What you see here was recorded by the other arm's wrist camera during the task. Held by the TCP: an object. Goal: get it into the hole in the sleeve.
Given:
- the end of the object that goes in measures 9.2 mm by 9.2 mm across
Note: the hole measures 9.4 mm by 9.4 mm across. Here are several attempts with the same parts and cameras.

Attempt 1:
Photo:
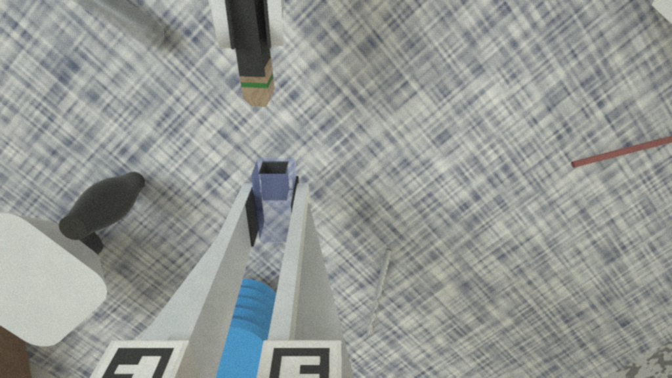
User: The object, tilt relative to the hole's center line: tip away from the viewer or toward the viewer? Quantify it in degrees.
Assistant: 7° away
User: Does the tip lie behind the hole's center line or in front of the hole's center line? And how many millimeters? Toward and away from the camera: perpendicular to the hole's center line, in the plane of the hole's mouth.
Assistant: 5 mm behind
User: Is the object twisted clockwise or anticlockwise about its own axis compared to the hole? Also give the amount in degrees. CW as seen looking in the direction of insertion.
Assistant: 5° clockwise
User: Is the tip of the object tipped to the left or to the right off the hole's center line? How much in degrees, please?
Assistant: 2° right
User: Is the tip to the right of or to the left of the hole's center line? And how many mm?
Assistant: 2 mm left
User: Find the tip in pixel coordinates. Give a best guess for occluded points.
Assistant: (260, 103)
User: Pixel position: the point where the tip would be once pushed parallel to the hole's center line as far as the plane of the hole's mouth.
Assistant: (267, 162)
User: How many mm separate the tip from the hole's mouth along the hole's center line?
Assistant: 24 mm

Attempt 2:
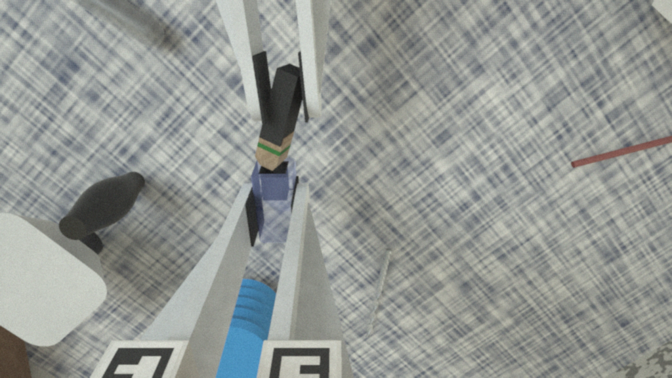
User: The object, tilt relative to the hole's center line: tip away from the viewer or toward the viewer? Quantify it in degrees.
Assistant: 4° away
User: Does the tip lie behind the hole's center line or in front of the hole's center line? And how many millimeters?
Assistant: 0 mm
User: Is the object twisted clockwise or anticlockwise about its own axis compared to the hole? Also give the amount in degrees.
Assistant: 19° clockwise
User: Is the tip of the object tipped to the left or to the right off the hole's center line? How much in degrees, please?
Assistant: 17° left
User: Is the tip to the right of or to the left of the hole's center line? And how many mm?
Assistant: 2 mm left
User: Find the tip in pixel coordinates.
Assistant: (269, 165)
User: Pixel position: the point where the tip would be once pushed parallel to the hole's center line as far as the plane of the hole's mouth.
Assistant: (269, 167)
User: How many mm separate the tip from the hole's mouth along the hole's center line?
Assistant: 1 mm

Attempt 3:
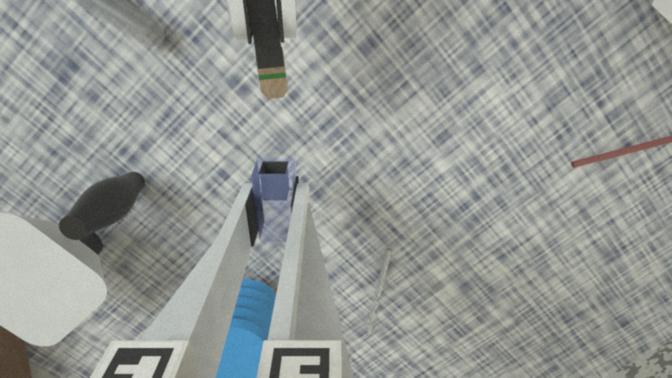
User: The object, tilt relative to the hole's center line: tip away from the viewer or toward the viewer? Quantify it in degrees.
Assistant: 8° away
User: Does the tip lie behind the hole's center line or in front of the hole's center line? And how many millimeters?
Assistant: 4 mm behind
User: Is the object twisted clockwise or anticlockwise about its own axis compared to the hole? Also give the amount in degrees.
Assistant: 9° anticlockwise
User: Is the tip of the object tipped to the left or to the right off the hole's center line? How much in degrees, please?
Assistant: 3° right
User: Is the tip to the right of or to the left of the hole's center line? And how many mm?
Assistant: 3 mm right
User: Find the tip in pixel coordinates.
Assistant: (275, 94)
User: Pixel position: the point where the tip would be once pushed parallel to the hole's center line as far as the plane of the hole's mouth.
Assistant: (281, 162)
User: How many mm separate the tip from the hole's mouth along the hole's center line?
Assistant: 27 mm

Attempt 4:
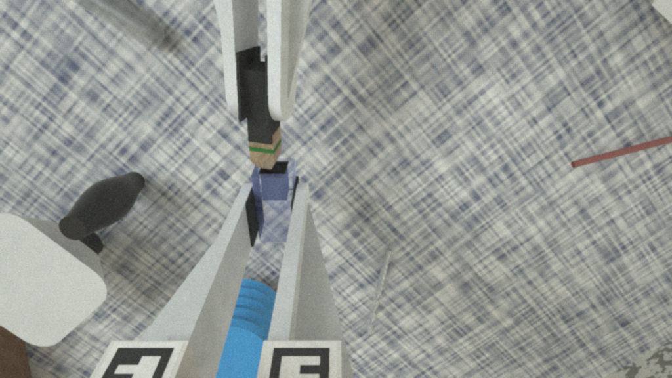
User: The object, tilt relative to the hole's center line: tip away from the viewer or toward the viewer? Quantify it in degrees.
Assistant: 4° away
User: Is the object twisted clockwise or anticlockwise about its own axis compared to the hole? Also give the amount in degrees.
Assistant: 10° clockwise
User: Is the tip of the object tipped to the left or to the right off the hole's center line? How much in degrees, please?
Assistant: 2° left
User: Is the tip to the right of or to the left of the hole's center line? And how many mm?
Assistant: 3 mm left
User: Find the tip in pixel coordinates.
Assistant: (266, 164)
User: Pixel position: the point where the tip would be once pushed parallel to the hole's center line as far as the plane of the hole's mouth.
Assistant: (267, 167)
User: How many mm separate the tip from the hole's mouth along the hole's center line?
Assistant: 1 mm
